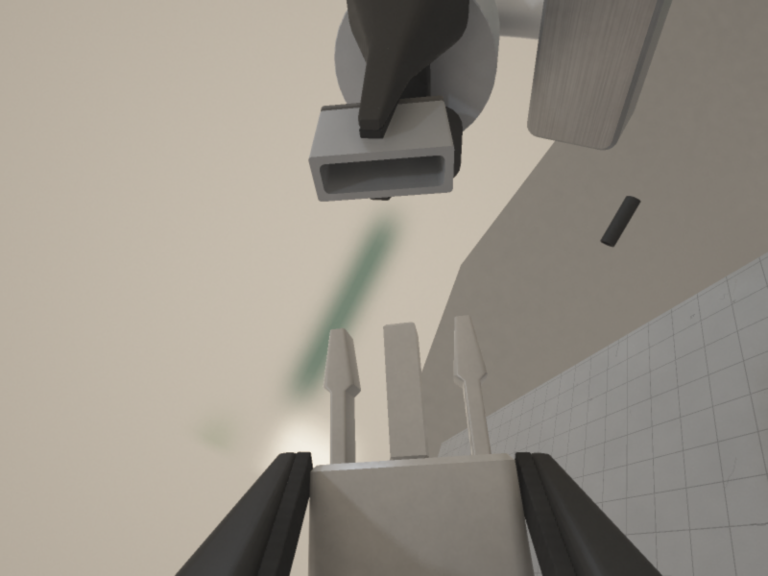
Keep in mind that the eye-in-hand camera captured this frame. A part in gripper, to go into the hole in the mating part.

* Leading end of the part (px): (401, 328)
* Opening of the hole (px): (382, 175)
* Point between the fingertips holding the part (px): (412, 463)
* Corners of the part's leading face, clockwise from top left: (329, 329), (470, 314), (469, 328), (339, 341)
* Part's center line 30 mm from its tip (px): (414, 505)
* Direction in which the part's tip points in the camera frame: [-0.05, -0.91, 0.42]
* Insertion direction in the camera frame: [0.01, -0.74, 0.68]
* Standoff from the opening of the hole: 40.1 mm
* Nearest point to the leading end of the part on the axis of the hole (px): (380, 300)
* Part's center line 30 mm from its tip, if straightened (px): (405, 498)
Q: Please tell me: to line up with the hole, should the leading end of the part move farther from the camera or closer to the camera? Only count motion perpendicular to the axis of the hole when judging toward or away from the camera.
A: Closer
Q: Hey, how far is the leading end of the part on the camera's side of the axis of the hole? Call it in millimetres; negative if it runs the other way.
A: -8.3
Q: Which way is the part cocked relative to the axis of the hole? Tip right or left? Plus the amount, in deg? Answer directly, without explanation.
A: Left, 3.0°
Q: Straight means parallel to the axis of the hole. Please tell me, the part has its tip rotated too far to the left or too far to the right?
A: Too far to the left.
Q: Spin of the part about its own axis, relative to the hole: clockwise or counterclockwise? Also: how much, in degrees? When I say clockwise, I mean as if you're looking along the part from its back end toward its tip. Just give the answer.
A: Counterclockwise, 4.6°
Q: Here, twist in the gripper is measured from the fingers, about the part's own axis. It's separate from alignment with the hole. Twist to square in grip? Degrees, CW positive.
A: +5.8°
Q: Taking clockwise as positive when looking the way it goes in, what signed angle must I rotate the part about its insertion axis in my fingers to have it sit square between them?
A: 5.8°
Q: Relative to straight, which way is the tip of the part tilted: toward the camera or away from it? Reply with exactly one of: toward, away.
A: toward
